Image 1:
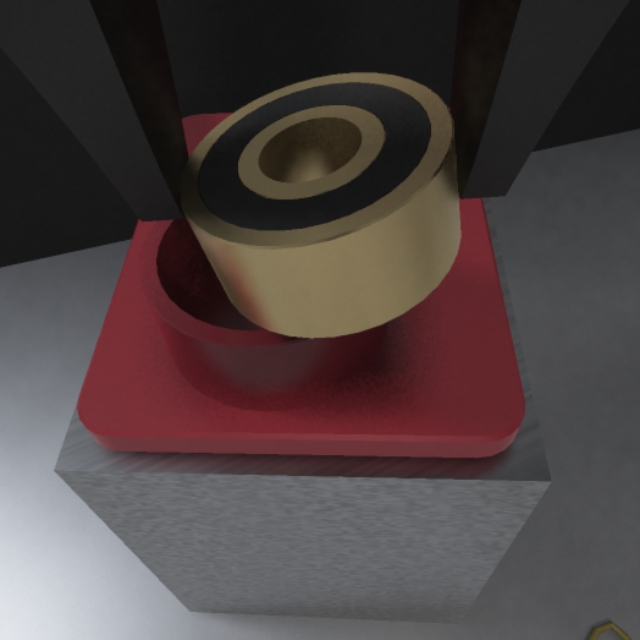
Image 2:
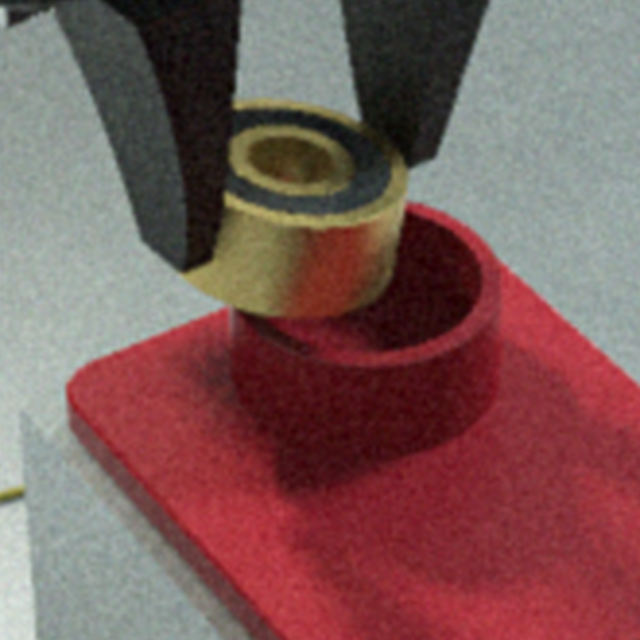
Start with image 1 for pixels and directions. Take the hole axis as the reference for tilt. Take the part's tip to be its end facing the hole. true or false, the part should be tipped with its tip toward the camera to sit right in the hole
false

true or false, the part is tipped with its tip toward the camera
true

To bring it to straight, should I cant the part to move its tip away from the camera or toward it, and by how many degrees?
Tip away from the camera, 2°

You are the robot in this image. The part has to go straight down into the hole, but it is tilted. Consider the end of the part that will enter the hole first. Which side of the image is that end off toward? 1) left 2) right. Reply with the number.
2

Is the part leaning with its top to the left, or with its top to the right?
Top to the left

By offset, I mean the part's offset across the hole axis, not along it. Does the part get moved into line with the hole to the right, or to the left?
left

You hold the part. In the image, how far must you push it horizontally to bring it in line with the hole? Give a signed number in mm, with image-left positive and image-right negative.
+13.4 mm

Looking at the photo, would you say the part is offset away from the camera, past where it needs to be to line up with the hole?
No
